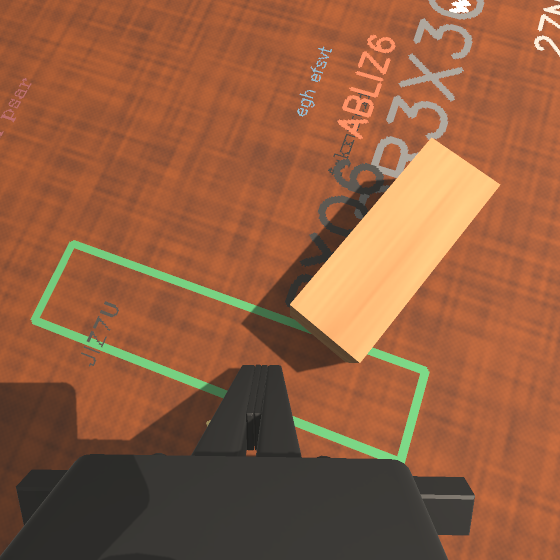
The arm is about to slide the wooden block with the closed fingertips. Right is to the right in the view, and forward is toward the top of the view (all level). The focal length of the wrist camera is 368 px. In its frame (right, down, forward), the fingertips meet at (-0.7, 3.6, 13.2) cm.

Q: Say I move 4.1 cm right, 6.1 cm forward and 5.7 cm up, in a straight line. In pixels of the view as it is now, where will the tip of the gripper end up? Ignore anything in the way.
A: (416, 129)

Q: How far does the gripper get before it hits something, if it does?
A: About 2.2 cm

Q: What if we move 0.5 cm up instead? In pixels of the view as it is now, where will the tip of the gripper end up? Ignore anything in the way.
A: (260, 380)

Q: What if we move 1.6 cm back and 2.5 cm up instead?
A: (254, 441)
